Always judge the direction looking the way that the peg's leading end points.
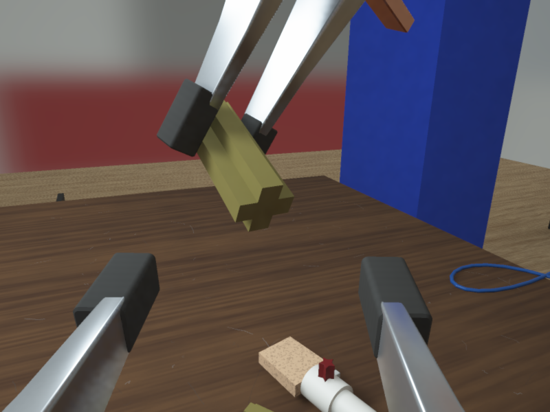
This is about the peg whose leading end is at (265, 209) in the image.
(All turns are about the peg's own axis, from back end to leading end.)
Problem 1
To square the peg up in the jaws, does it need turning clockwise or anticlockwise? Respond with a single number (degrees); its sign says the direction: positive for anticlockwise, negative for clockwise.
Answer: 30
